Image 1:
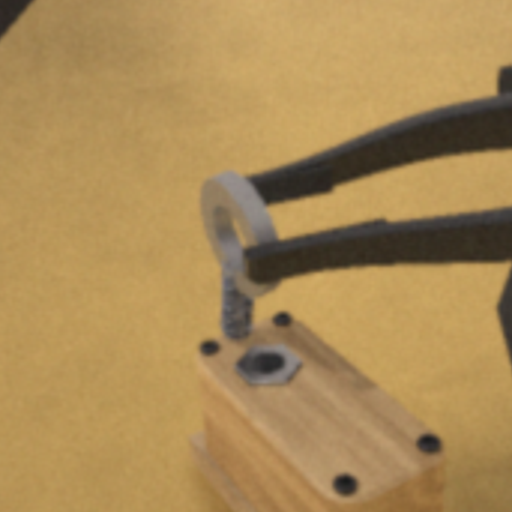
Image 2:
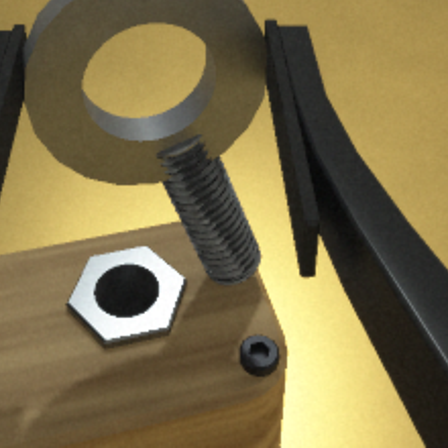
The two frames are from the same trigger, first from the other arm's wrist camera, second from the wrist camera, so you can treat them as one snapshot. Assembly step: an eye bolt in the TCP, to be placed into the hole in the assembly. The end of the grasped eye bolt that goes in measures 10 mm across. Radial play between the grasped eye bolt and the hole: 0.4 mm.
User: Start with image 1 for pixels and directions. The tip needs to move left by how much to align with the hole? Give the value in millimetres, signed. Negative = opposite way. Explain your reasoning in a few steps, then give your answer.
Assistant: Tip at [236, 328], hole at [267, 362]
Gap along the axis ≈ 1.6 mm
Pushed straight in, it lands at [237, 332]
Its miss has a component of 28.4 px left
Scale that way ≈ 3.39 px/mm
Offset = 28.4 / 3.39 = 8.4 mm
Final answer: -8.4

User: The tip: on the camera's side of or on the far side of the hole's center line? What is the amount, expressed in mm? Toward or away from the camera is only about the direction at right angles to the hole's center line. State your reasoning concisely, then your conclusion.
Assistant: Image 1: tip at [236, 328], hole at [267, 362]
Image 2: tip at [234, 262], hole at [127, 290]
Let g be the gap along the axis, d the offset away from image 1's camera, and s the offset to the right in image 1
s ≈ -8.4 mm
In image 1 it looks 10.8 mm out along the axis: 0.81 g + 0.59 d + 0.01 s = 10.8
In image 2 it looks 18.1 mm across the axis (right is positive): 0.93 d - 0.36 s = 18.1
Solving: g = 1.6 mm, d = 16.2 mm
Final answer: 16.2 mm to the far side

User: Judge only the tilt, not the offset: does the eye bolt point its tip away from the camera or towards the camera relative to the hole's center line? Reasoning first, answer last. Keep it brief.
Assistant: If it were straight, the eye bolt would be seen about 56° from end-on
It's seen about 38° from end-on
Its back end leans 56 - 38 = 18° towards the camera, so its tip points away from the camera
Final answer: Away

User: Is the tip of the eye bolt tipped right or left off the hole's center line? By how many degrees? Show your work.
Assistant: Tip at [236, 328]
50 mm back along its center line: [240, 212]
If it were straight, that would be at [223, 179]
The difference has a component of 14.3 px right
At about 3.66 px/mm, that's 14.3 / 3.66 = 3.9 mm
Its back end leans asin(3.9 / 50) = 4° that way, so its tip points left
Final answer: 4° left

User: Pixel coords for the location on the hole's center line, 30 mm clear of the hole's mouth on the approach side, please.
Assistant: [261, 272]

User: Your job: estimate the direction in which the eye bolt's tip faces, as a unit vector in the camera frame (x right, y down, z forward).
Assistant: [-0.01, 0.72, 0.69]

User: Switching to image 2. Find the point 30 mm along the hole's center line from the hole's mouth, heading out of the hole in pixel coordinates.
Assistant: [117, 149]

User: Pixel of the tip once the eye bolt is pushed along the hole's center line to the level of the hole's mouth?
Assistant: [234, 269]
